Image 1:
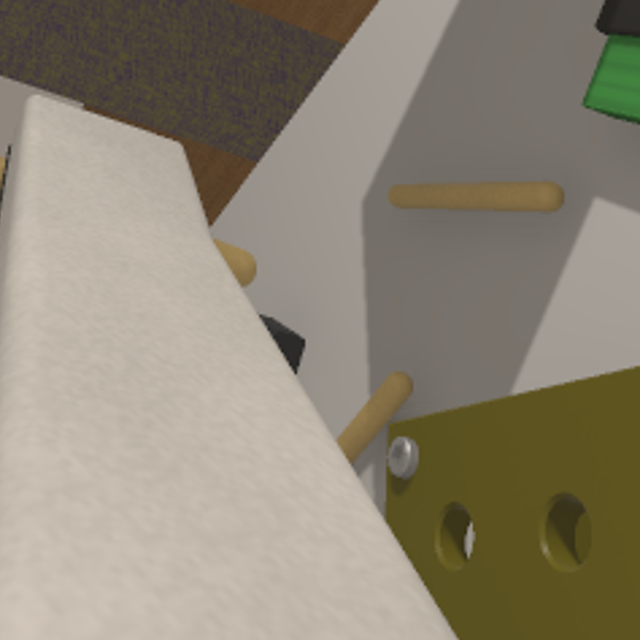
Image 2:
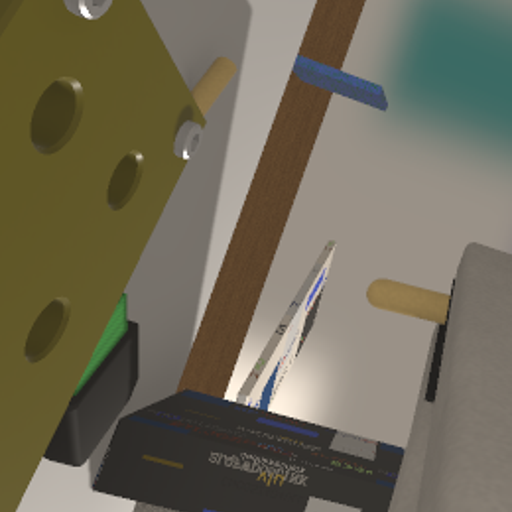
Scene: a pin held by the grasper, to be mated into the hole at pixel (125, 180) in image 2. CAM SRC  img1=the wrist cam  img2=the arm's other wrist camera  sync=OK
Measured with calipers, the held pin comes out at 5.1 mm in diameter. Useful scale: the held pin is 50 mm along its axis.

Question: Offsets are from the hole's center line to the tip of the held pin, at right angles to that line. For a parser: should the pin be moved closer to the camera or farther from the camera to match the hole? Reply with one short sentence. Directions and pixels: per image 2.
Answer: It should be moved closer to the camera.
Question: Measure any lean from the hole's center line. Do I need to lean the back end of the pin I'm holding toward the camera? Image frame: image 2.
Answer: Yes.
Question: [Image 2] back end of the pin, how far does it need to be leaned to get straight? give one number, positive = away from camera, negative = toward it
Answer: -6.4°
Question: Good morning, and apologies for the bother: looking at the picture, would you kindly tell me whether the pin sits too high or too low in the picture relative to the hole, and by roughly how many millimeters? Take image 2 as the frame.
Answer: Too low, by 4.3 mm
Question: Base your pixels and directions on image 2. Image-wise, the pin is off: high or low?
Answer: Low
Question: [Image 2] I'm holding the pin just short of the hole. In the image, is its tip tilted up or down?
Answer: Down
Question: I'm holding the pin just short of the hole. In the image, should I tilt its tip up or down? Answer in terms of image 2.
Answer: Up
